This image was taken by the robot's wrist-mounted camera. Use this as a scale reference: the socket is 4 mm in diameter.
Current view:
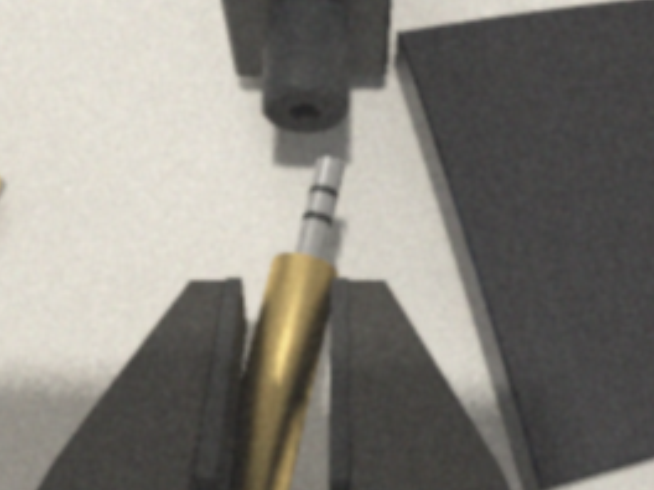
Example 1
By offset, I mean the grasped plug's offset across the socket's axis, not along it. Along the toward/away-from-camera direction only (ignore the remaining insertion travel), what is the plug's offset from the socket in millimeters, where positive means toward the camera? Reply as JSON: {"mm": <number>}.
{"mm": 3}

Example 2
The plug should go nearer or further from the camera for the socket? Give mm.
Further, 3 mm.

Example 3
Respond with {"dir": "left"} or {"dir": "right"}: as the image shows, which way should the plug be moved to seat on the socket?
{"dir": "left"}

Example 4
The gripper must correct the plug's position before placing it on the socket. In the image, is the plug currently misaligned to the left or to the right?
To the right

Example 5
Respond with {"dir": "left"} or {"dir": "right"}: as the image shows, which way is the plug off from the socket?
{"dir": "right"}

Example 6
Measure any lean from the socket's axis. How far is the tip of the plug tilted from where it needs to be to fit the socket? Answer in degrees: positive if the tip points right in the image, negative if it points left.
+12°

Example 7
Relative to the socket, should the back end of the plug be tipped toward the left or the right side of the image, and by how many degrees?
Toward the right side, 12 degrees

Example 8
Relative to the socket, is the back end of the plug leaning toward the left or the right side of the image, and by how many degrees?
Toward the left side, 12 degrees
